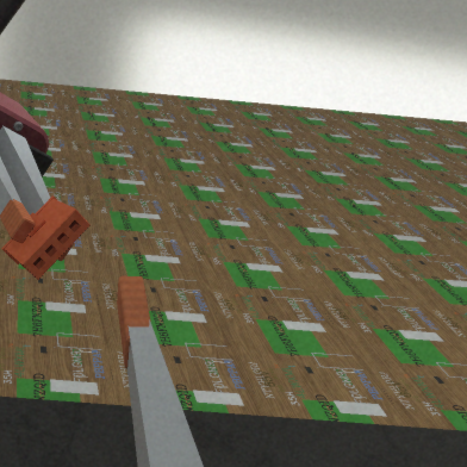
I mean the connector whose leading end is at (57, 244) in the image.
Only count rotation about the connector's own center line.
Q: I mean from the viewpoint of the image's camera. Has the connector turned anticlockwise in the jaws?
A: No

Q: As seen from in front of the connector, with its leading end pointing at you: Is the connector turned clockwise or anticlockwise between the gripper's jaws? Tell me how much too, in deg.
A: Clockwise, 19°

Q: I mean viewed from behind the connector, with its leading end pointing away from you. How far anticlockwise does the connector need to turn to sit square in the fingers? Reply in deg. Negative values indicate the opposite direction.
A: -19
